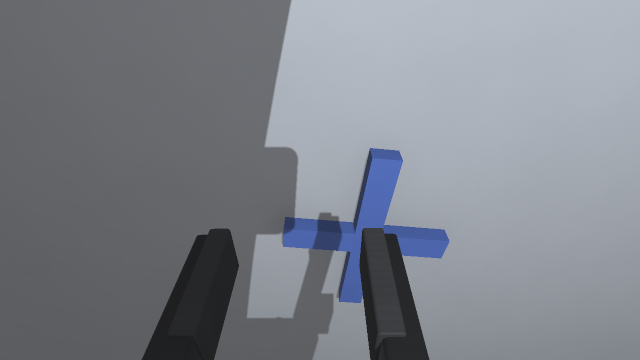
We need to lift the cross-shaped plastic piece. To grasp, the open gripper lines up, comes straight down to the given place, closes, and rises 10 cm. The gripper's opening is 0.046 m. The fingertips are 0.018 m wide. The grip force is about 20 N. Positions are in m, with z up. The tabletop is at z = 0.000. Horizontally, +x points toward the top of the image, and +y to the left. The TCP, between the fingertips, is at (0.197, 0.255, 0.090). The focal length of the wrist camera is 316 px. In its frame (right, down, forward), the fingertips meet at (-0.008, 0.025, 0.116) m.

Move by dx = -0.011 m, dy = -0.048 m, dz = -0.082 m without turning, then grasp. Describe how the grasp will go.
It's held firmly, and lifts cleanly.

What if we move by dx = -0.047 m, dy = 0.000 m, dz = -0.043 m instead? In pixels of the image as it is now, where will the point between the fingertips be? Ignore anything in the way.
(306, 246)

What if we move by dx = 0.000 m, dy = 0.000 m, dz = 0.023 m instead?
(293, 303)

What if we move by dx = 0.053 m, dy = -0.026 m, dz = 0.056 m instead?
(459, 295)

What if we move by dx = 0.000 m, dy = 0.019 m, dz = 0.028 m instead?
(225, 317)

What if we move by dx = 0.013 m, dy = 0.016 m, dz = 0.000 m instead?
(251, 222)

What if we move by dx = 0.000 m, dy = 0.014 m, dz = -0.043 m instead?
(274, 179)

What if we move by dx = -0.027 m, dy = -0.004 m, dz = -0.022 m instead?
(311, 251)

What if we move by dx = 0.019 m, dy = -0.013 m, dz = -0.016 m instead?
(333, 180)
